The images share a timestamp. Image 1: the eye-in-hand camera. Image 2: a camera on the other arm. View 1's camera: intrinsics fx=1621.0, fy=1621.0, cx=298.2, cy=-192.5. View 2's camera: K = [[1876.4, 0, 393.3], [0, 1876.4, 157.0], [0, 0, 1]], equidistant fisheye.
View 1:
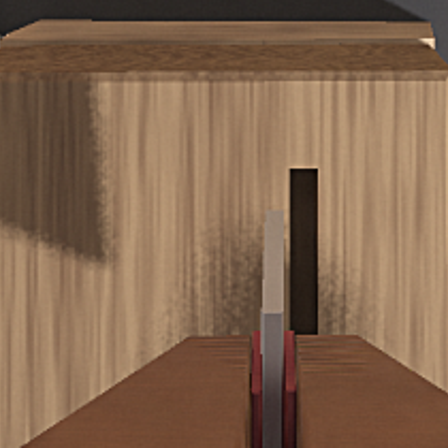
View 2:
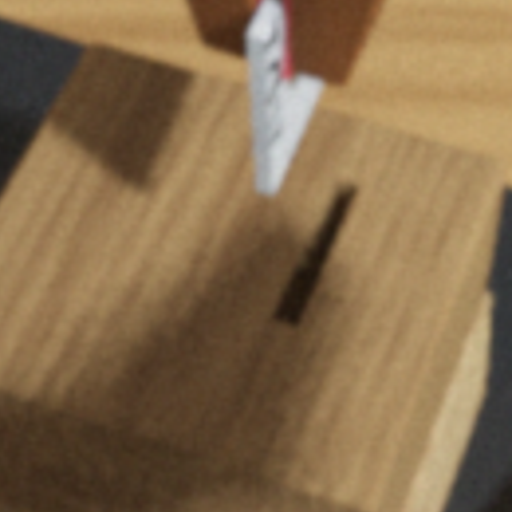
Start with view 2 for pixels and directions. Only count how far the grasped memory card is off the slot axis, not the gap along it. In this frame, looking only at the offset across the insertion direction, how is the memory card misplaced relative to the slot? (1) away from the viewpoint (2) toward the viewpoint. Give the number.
1
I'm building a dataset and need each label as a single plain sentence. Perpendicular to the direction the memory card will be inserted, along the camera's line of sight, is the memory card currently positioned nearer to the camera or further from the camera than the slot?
It is positioned further from the camera.
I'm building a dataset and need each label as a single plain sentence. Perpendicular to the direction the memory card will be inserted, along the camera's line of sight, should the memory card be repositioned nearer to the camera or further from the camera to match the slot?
It should be repositioned nearer to the camera.
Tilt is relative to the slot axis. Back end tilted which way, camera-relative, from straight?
Toward the camera.
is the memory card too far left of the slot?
yes
